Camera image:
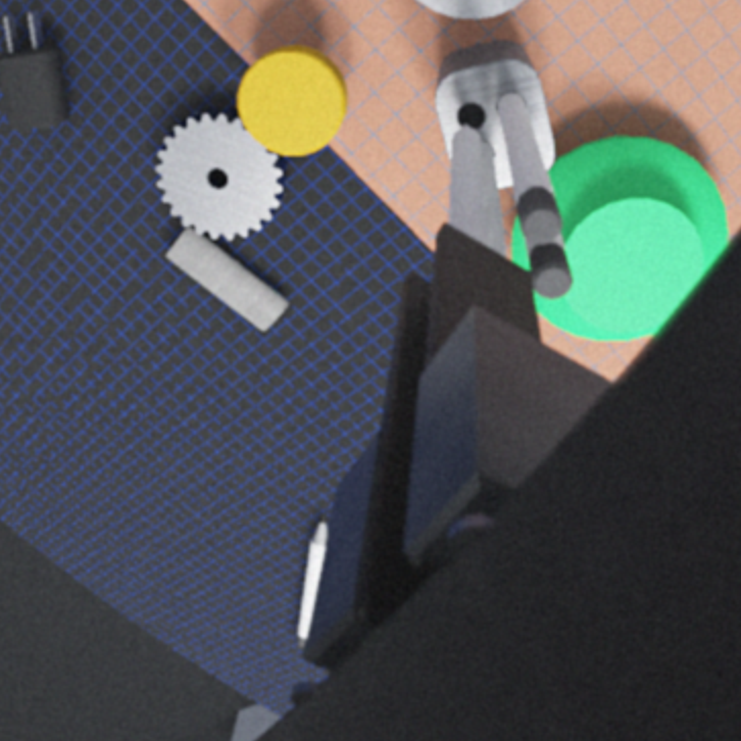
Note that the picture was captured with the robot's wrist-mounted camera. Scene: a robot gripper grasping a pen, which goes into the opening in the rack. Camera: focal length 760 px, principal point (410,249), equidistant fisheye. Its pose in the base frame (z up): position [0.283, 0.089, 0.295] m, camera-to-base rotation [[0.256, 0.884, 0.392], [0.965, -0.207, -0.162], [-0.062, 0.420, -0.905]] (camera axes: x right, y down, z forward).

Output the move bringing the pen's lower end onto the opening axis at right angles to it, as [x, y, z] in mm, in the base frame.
[-2.3, 2.5, 0.0]

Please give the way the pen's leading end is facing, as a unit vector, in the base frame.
[0.00, 0.00, -1.00]

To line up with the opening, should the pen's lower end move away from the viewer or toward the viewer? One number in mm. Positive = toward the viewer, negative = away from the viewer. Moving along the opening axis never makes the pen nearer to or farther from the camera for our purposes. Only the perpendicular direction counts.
3

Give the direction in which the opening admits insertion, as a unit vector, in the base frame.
[0.00, 0.00, -1.00]

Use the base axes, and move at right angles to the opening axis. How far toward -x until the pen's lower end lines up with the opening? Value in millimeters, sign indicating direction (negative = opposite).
2

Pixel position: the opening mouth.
(471,116)

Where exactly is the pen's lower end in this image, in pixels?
(465,124)

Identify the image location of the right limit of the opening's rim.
(485,116)

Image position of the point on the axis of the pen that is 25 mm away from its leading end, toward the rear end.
(466,146)

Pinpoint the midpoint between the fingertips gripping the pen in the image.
(466,276)

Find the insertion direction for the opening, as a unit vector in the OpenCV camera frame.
[0.06, -0.42, 0.91]

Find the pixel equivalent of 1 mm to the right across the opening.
2.9

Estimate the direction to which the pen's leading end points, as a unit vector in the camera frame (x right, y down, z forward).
[0.06, -0.42, 0.91]

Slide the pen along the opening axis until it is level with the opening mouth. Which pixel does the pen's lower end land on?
(465,124)

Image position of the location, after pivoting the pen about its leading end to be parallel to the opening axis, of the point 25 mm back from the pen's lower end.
(466,146)

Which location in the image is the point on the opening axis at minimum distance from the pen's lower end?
(471,116)
